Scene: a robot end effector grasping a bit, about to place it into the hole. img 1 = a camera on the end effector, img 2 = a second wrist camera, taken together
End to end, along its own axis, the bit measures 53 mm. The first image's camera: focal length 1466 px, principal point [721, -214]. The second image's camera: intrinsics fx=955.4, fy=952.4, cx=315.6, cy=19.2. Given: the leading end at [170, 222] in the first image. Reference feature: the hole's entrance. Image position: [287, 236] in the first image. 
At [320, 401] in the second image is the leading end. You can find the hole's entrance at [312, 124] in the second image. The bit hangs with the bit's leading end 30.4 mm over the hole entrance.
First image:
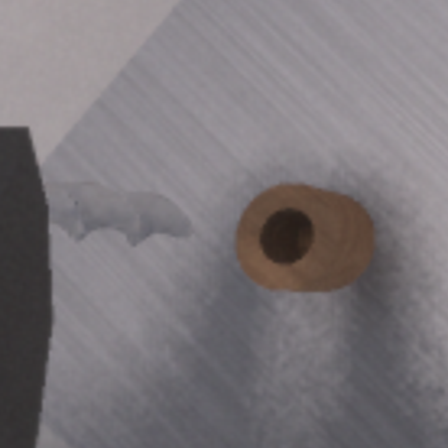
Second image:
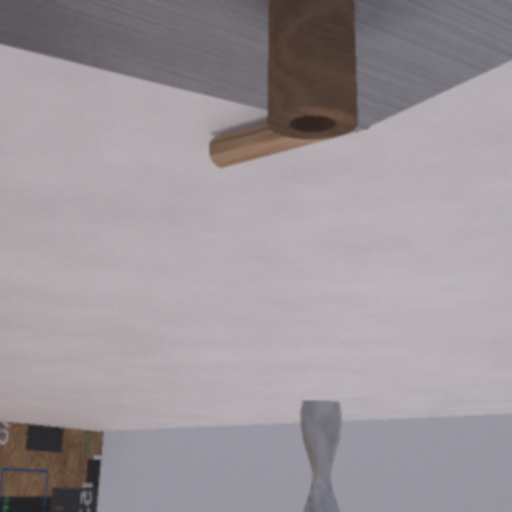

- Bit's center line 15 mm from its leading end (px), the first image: [95, 213]
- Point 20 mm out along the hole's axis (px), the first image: [220, 227]
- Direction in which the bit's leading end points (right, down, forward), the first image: [0.01, 0.33, 0.95]
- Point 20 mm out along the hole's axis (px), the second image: [314, 298]
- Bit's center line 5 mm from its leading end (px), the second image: [321, 454]
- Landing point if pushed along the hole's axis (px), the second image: [317, 123]
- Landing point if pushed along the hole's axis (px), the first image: [281, 237]

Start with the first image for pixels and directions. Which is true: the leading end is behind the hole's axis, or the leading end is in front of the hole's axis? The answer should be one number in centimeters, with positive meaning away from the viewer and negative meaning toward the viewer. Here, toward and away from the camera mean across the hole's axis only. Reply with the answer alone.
0.06
